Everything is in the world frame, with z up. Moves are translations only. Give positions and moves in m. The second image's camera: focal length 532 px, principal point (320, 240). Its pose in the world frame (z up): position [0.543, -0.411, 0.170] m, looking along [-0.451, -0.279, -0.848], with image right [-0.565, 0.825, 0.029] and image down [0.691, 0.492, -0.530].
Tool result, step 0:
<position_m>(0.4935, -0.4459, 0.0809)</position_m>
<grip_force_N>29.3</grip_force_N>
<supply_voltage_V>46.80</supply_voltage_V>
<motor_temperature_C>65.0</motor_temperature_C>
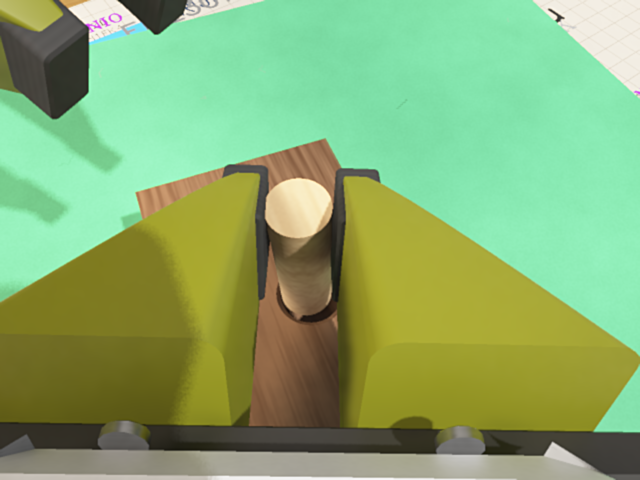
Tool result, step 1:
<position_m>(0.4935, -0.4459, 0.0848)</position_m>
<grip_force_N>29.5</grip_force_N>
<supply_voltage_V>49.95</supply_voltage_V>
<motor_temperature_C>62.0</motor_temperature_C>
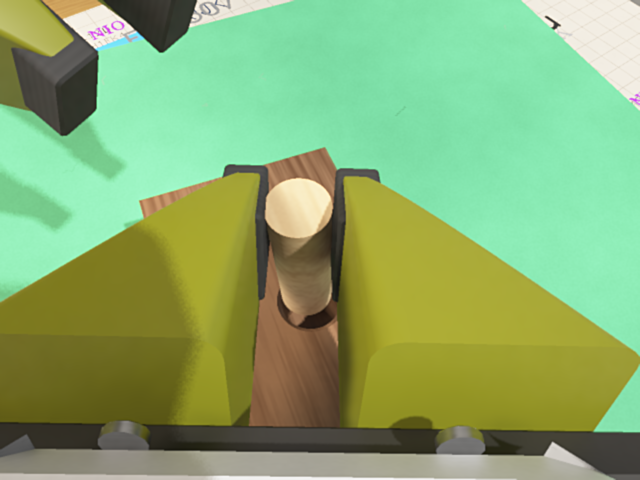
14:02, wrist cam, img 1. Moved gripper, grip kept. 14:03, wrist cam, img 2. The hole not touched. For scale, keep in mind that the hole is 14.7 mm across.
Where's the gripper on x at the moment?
0.4935 m
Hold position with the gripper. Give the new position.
(0.4935, -0.4459, 0.0848)
